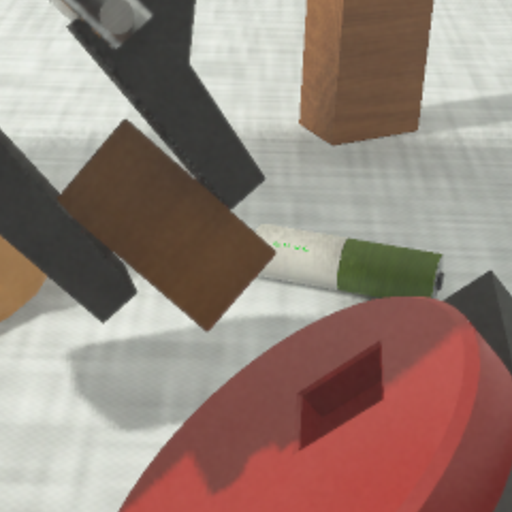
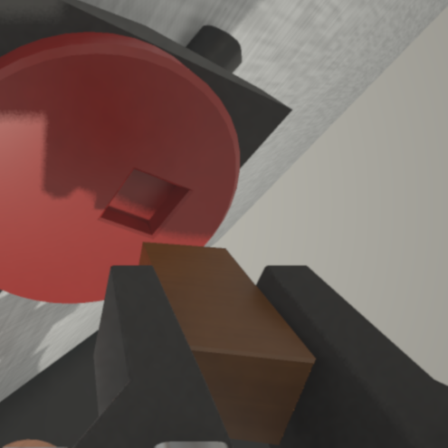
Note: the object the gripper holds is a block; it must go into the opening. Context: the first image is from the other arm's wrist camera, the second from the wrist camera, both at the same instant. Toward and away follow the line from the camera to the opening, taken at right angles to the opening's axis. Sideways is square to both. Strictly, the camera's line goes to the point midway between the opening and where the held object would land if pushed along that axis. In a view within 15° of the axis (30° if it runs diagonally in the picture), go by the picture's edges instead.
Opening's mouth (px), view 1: [337, 396]
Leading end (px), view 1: [240, 289]
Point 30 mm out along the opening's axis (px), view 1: [216, 263]
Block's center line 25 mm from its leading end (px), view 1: [114, 179]
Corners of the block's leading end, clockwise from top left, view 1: [270, 248], [278, 252], [207, 333], [205, 322]
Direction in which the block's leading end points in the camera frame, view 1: [0.75, 0.65, 0.13]
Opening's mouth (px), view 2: [144, 205]
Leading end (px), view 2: [175, 277]
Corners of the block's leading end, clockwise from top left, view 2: [142, 240], [224, 247], [207, 312], [131, 305]
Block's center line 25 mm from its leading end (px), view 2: [222, 374]
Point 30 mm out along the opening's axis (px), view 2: [185, 298]
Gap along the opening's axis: 25 mm
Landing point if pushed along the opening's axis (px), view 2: [144, 206]
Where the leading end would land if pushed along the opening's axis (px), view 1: [338, 396]
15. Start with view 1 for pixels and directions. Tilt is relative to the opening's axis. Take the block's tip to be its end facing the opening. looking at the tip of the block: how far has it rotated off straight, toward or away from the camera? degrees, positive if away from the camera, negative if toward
-14°
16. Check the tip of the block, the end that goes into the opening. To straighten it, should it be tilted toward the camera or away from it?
Away from it
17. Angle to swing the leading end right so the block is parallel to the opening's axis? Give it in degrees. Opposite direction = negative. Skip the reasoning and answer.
-6
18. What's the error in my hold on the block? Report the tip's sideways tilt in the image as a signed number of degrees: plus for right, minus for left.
6°
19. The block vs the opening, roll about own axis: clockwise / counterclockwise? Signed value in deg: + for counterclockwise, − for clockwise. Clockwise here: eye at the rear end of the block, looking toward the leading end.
22
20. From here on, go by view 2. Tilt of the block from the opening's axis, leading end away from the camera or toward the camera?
Away
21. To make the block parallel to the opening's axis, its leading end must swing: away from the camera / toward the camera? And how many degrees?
Toward, 15°
